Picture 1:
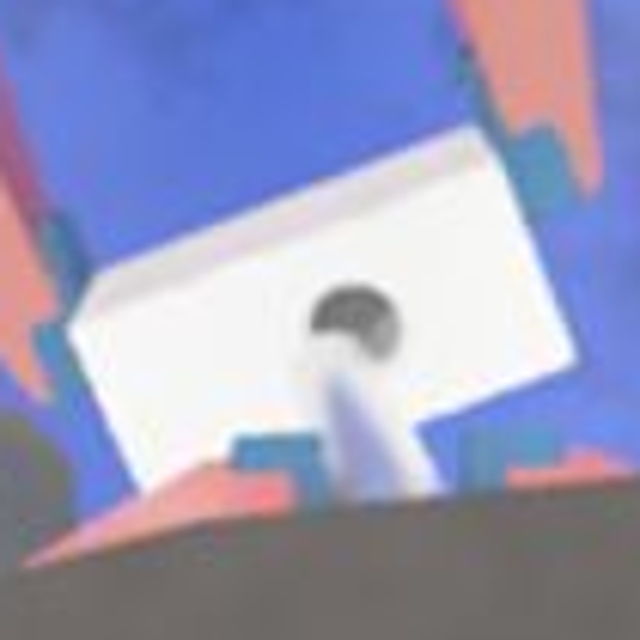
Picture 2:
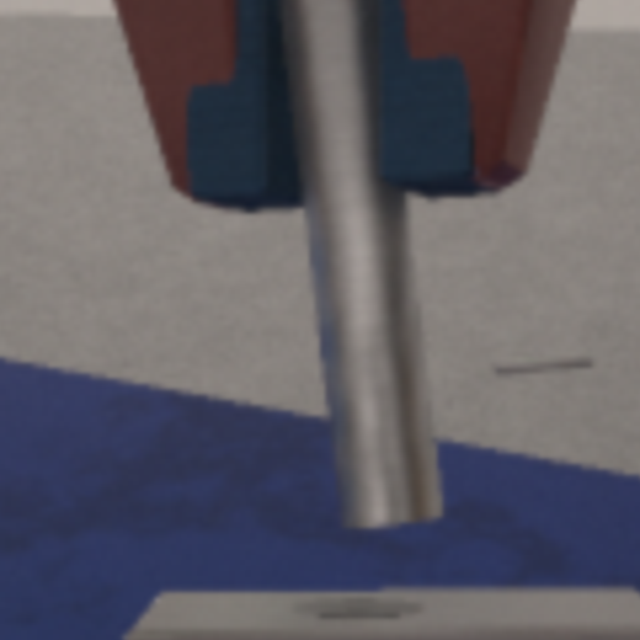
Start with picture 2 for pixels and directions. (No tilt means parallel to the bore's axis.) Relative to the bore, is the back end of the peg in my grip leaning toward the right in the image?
No
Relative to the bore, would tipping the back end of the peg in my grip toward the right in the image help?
Yes
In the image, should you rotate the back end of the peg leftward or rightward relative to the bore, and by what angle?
Rightward, 6°
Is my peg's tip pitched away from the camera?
No.
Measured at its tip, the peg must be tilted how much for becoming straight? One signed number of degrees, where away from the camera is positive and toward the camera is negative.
+3°
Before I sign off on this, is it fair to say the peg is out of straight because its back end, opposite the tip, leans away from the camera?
Yes
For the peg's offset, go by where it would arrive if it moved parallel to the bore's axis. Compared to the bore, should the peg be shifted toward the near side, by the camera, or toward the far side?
Toward the near side, 1.3 mm.
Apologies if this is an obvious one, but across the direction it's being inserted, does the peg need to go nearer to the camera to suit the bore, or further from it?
nearer
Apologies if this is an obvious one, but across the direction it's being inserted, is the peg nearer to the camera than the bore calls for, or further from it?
further
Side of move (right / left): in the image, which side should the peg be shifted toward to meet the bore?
Left
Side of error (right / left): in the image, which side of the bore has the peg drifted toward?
Right
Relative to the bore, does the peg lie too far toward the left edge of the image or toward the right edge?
It lies too far toward the right edge.
